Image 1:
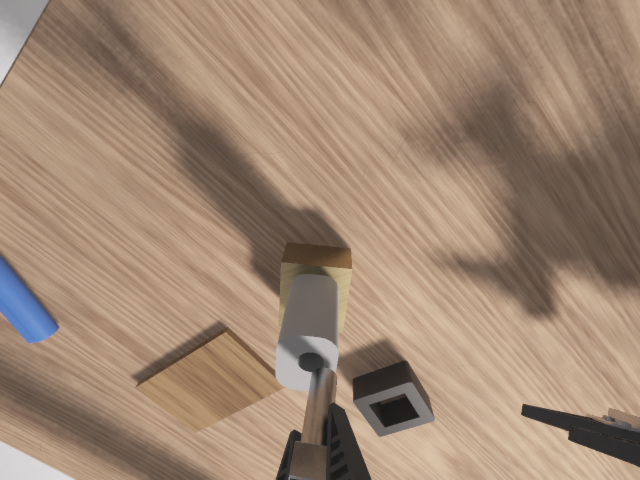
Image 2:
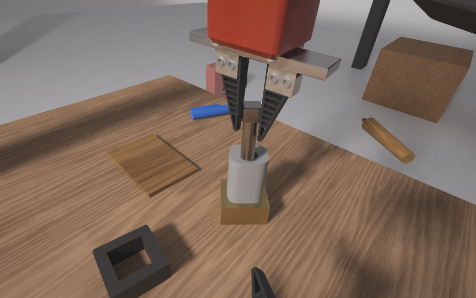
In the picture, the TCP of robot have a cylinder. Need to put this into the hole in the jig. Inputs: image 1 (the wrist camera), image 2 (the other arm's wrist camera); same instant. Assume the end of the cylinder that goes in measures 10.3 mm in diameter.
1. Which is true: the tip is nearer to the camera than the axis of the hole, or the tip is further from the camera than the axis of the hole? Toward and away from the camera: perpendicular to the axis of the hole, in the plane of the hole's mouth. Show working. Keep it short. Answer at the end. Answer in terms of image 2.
Image 2: tip at x=247, y=156, hole at x=251, y=154
Image 1: tip at x=324, y=377, hole at x=310, y=362
Let g be the gap along the axis, d the offset away from image 2's camera, and s the offset to the right in image 2
s ≈ -3.2 mm
In image 2 it looks -1.7 mm out along the axis: 0.8 g + 0.59 d + 0.01 s = -1.7
In image 1 it looks 5.9 mm across the axis (right is positive): -0.98 d + 0.19 s = 5.9
Solving: g = 2.8 mm, d = -6.6 mm
=> nearer
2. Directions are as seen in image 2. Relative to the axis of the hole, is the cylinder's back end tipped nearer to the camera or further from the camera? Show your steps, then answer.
If it were straight, the cylinder would be seen about 53° from end-on
It's seen about 56° from end-on
Its back end leans 56 - 53 = 3° further from the camera, so its tip points nearer to the camera
=> further
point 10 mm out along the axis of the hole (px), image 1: x=308, y=383
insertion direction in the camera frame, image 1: [0.05, -0.45, 0.89]
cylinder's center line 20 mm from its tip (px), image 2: x=249, y=133
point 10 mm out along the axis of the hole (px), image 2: x=253, y=144
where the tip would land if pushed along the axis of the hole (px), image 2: x=246, y=159
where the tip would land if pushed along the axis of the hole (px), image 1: x=324, y=371
